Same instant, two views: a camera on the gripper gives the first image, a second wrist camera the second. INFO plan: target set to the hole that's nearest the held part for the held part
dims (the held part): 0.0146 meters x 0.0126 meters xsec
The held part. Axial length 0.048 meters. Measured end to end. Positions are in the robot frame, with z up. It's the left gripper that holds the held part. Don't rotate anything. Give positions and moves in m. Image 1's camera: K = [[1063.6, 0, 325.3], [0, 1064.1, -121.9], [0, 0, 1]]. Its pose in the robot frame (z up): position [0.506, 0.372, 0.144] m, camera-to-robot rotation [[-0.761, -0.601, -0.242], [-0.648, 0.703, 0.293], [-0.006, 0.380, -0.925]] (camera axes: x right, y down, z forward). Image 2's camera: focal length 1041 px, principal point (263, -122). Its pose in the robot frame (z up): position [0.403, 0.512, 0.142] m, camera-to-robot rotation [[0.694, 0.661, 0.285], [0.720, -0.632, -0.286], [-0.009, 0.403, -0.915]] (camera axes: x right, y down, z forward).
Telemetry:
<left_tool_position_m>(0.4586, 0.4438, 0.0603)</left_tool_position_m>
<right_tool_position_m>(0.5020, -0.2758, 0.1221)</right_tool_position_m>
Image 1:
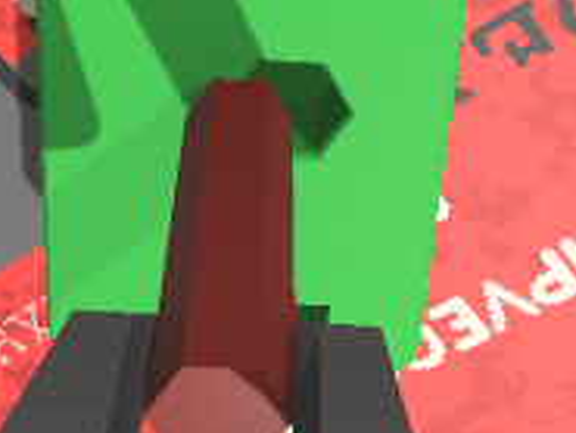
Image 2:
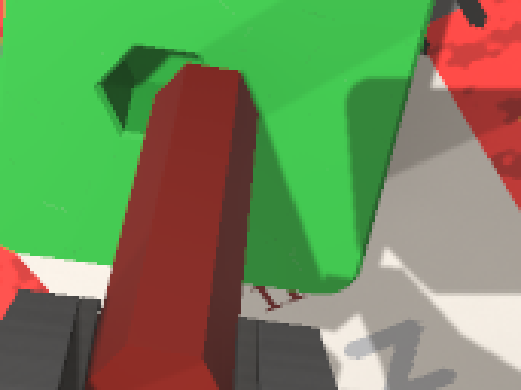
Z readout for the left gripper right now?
0.0603
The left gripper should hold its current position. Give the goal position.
(0.4586, 0.4438, 0.0603)
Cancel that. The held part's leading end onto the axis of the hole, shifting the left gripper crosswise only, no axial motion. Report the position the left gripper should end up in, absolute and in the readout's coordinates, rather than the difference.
(0.4538, 0.4392, 0.0603)
